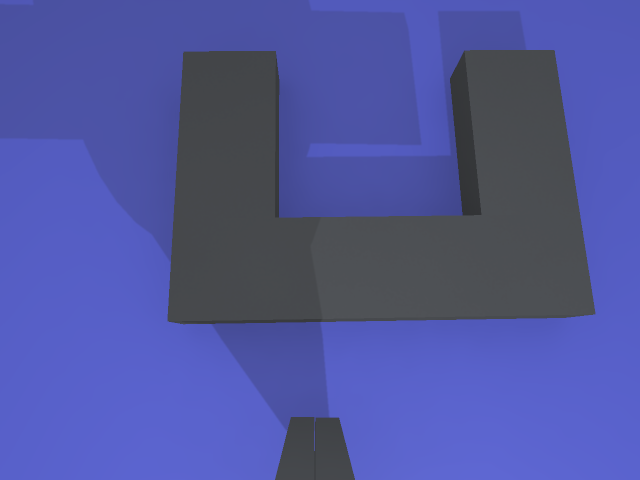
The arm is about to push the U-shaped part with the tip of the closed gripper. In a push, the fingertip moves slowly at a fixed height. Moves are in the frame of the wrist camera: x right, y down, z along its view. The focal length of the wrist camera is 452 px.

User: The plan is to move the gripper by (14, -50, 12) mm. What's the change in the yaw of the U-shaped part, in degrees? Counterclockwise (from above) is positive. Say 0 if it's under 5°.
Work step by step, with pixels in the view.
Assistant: The push goes from (314, 438) to (367, 233).
In the view, it goes mostly up.
The center of mass is at (374, 206).
The push's line passes through the center of mass.
Pushing up, through the center of mass, slides it with almost no turn.
Answer: 0
